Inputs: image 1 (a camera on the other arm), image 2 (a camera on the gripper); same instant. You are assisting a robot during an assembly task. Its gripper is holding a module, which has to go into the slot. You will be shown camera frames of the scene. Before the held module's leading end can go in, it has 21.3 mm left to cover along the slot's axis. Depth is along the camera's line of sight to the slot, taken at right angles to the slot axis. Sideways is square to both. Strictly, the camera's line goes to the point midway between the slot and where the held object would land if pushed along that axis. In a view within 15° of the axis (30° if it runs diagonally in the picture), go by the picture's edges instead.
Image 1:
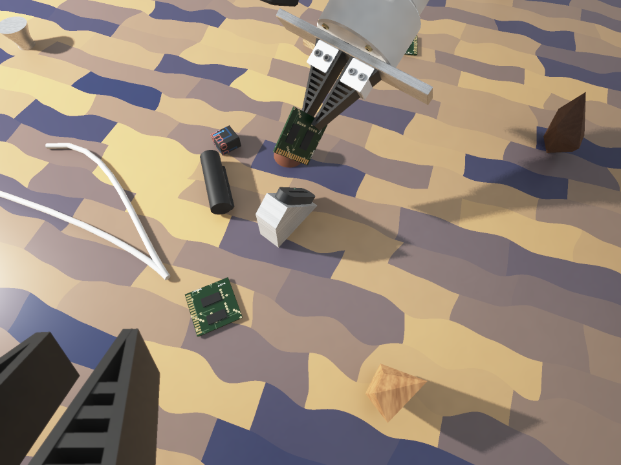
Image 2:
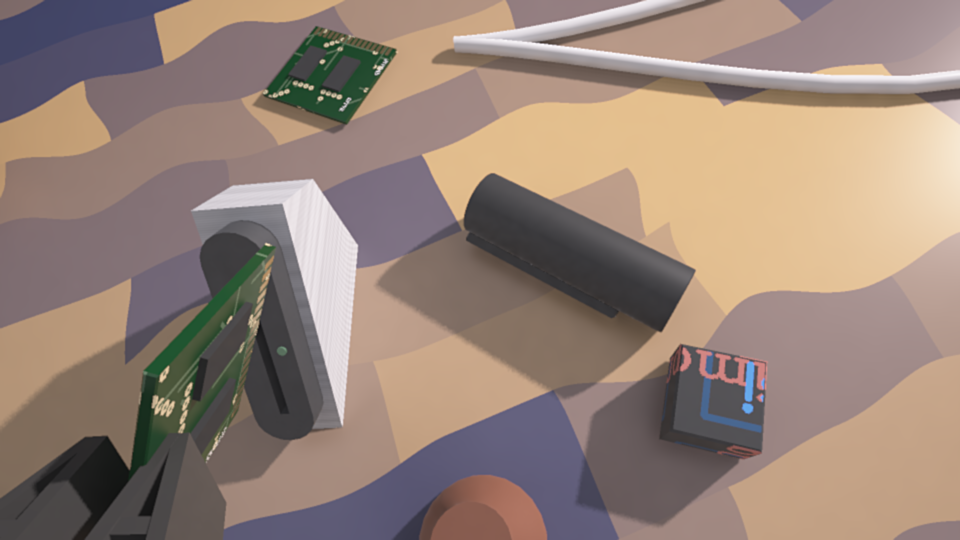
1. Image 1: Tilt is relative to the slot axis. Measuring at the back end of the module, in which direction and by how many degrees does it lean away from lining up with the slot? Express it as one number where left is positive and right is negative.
+3°

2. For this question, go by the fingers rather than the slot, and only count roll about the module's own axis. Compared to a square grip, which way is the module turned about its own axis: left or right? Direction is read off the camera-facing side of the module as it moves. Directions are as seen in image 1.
Left

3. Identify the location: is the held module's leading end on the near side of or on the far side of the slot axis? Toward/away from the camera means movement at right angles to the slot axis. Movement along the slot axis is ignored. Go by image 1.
Near side

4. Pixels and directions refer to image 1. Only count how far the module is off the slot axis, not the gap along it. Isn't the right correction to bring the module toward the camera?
No

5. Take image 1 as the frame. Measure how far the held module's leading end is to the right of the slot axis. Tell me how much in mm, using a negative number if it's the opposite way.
-17.4

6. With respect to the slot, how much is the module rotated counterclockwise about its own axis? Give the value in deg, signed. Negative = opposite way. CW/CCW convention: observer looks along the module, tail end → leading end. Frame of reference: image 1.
-26
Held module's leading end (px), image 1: [291, 158]
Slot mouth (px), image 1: [298, 191]
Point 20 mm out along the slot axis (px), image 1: [311, 170]
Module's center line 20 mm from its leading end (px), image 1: [302, 133]
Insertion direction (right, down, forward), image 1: [-0.49, 0.82, 0.29]
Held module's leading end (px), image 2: [251, 332]
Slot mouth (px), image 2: [264, 351]
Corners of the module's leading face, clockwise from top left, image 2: [266, 242], [276, 246], [238, 410], [229, 407]
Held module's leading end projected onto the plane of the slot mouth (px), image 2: [297, 277]
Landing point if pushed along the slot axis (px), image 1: [277, 183]
